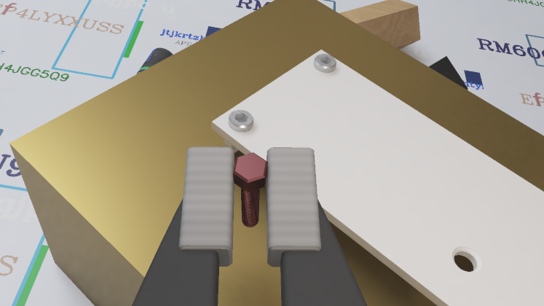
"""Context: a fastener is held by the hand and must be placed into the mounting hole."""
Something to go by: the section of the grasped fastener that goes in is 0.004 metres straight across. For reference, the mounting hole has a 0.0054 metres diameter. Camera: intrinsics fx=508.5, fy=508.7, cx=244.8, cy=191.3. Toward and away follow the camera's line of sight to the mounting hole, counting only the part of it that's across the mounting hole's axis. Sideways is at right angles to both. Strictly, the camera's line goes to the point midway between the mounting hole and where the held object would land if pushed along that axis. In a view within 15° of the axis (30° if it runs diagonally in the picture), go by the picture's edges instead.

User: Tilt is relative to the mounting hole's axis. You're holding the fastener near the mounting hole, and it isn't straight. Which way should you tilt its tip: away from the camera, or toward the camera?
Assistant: toward

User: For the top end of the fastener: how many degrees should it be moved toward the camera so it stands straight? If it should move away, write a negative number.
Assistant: -8°

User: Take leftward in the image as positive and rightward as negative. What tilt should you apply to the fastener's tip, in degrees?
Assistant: 3°

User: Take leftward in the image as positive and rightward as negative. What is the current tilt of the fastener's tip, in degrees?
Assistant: -3°

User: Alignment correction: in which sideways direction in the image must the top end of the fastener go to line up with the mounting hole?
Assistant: Right

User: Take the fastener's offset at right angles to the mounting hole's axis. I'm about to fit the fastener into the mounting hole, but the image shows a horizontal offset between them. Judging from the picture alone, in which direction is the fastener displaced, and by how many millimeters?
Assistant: Left, 46.8 mm.

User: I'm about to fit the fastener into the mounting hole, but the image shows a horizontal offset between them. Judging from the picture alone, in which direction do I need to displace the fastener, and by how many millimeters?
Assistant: Right, 46.8 mm.

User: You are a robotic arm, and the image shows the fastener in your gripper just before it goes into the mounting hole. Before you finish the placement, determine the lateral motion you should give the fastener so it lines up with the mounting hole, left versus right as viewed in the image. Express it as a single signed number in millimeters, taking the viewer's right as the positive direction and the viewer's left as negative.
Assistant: +46.8 mm
